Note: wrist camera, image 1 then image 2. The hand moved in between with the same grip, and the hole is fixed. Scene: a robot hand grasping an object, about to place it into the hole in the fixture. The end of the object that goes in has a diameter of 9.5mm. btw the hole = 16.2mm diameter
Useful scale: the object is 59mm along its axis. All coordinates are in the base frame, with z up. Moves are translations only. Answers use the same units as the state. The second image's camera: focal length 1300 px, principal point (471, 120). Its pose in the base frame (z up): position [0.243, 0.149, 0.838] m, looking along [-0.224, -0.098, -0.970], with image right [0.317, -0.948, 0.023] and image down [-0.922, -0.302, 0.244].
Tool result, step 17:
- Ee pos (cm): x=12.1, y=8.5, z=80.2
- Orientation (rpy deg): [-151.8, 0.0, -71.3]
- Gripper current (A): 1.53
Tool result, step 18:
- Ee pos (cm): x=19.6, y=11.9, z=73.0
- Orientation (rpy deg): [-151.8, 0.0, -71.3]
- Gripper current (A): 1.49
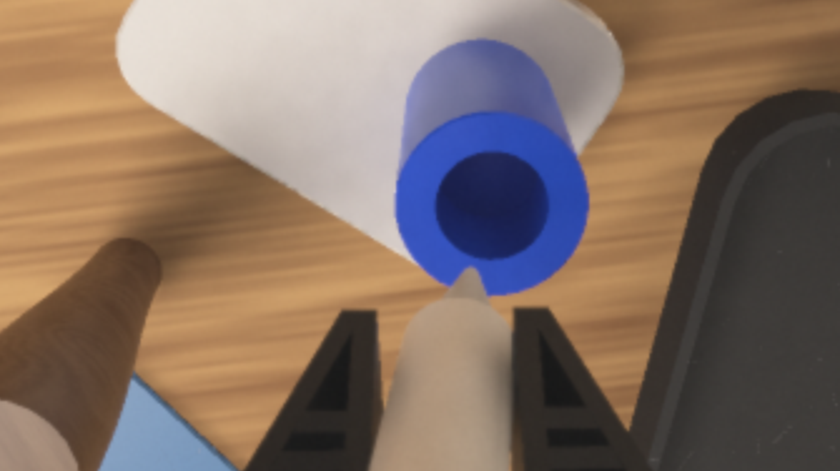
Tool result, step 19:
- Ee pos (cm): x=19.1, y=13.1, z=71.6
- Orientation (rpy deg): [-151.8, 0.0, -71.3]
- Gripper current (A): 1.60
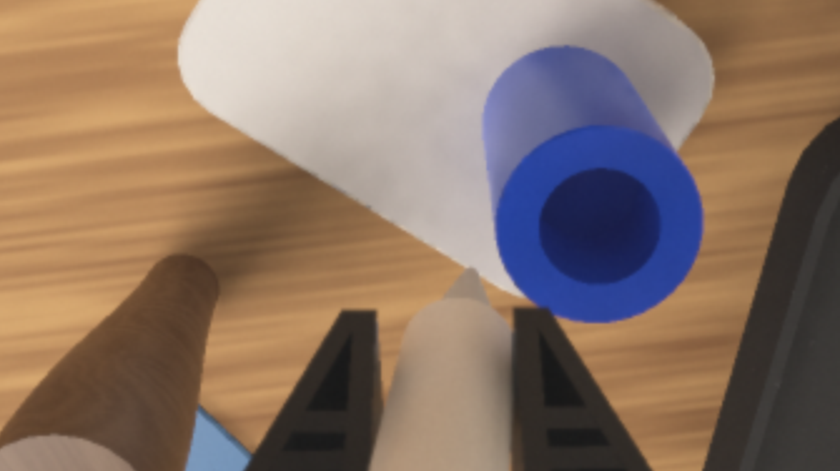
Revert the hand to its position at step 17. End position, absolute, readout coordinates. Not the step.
x=12.1, y=8.5, z=80.2
